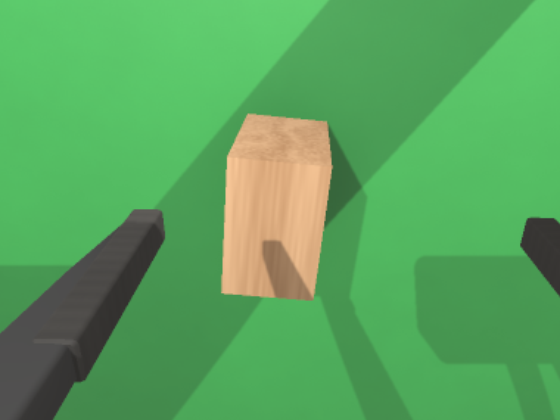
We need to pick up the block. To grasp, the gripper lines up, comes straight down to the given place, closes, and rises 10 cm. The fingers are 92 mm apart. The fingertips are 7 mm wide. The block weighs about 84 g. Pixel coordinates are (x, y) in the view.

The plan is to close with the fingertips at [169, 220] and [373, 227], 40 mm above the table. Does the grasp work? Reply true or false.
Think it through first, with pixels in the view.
Way in: clear.
The fingers overlap it by 6 mm from their tips.
Width at the pads: 42 mm
Once gripped, the pads press on it head-on.
Weight: about 84 g
Center of mass: [278, 201], 1 mm horizontally from the middle of where it's gripped
The pads can hold that.
Answer: true
